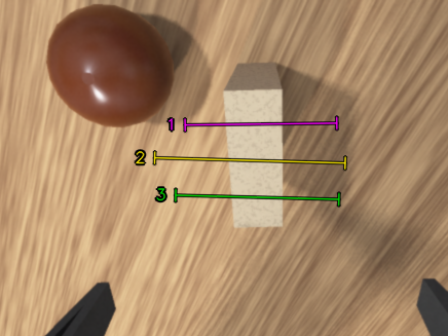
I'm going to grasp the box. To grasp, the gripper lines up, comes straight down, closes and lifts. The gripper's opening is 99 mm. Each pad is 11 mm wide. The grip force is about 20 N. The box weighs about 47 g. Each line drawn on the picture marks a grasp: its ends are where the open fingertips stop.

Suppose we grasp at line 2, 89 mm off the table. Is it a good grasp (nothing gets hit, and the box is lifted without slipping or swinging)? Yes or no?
Yes
